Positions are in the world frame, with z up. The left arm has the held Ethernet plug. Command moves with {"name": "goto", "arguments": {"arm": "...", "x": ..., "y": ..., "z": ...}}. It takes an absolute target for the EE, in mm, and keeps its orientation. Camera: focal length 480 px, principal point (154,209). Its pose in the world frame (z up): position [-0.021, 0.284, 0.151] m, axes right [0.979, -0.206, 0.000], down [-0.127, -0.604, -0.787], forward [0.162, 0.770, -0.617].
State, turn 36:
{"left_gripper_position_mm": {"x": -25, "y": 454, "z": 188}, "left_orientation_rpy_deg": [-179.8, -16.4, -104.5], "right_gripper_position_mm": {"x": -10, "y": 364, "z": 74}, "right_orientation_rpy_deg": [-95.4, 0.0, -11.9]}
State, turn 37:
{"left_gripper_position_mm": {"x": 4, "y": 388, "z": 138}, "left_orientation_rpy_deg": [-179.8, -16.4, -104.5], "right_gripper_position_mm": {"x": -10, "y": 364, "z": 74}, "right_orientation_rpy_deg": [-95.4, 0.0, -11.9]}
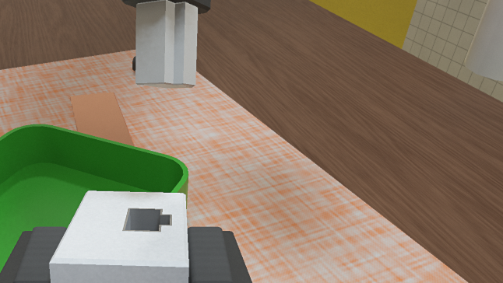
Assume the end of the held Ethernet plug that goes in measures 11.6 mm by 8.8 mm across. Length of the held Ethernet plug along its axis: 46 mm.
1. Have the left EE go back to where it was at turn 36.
{"name": "goto", "arguments": {"arm": "left", "x": -25, "y": 454, "z": 188}}
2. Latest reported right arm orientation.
[-95.4, 0.0, -11.9]
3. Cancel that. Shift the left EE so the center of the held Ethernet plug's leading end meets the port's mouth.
{"name": "goto", "arguments": {"arm": "left", "x": -3, "y": 379, "z": 112}}
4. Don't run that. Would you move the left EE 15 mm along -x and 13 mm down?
{"name": "goto", "arguments": {"arm": "left", "x": -11, "y": 388, "z": 125}}
